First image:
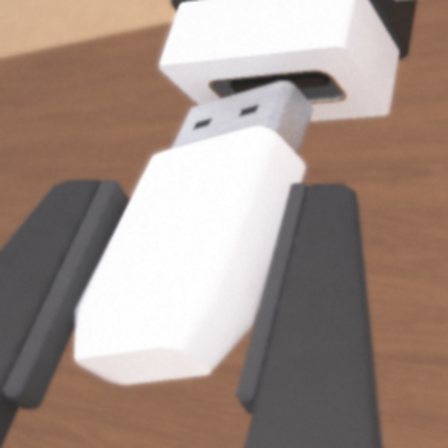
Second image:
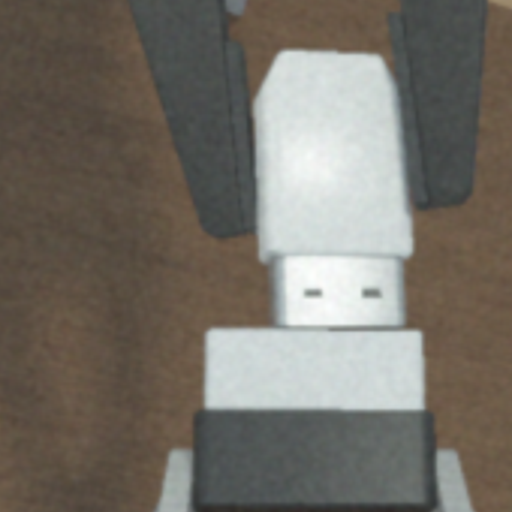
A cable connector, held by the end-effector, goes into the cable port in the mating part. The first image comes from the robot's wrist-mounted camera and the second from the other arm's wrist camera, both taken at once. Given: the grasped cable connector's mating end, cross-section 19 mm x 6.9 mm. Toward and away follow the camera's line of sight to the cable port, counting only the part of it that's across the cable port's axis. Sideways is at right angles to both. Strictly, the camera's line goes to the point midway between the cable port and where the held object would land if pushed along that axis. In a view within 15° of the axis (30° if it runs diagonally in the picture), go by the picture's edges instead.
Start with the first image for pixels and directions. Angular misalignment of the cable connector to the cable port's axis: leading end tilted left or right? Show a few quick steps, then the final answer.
Leading end at [251, 109]
30 mm back along its center line: [176, 286]
If it were straight, that would be at [199, 307]
The difference has a component of 26.0 px left
At about 8.59 px/mm, that's 26.0 / 8.59 = 3.0 mm
Its tail end leans asin(3.0 / 30) = 6° that way, so its leading end points right
So: right
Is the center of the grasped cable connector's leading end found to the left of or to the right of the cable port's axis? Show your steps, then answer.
Leading end at [251, 109], cable port at [277, 90]
Gap along the axis ≈ 3.0 mm
Pushed straight in, it lands at [256, 92]
Its miss has a component of 20.1 px left
Scale that way ≈ 7.18 px/mm
Offset = 20.1 / 7.18 = 2.8 mm
So: left
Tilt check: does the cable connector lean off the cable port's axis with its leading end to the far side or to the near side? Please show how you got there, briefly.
If it were straight, the cable connector would be seen about 61° from end-on
It's seen about 50° from end-on
Its tail end leans 61 - 50 = 11° to the near side, so its leading end points to the far side
So: far side
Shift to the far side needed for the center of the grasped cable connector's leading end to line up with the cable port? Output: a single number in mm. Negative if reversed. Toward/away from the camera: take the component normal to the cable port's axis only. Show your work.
The first image: leading end at [251, 109], cable port at [277, 90]
The second image: leading end at [337, 329], cable port at [313, 349]
Let g be the gap along the axis, d the offset away from the first image's camera, and s the offset to the right in the first image
s ≈ -2.8 mm
In the first image it looks 3.7 mm out along the axis: 0.86 g + 0.52 d + 0.01 s = 3.7
In the second image it looks 2.8 mm out along the axis: 0.95 g - 0.24 d - 0.18 s = 2.8
Solving: g = 3.0 mm, d = 2.2 mm
So: -2.2
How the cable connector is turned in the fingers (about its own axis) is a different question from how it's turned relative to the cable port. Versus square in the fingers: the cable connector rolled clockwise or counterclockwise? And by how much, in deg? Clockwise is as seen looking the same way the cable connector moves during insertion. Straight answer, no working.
counterclockwise, 24 degrees
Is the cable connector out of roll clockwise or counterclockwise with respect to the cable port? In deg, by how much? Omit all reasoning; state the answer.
counterclockwise, 10 degrees
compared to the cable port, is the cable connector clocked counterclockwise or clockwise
counterclockwise
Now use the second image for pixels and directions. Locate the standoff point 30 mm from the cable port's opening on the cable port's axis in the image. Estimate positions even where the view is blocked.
[312, 160]
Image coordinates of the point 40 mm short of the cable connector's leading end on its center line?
[327, 64]
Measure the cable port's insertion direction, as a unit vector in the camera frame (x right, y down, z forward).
[-0.01, 0.97, -0.23]
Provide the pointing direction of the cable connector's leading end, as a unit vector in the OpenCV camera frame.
[0.03, 1.00, -0.03]
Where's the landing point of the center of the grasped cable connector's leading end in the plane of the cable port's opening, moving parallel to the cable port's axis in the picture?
[338, 349]
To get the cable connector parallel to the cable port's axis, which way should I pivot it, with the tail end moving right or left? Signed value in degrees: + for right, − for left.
1
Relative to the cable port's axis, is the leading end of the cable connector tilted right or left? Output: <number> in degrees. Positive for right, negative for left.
1
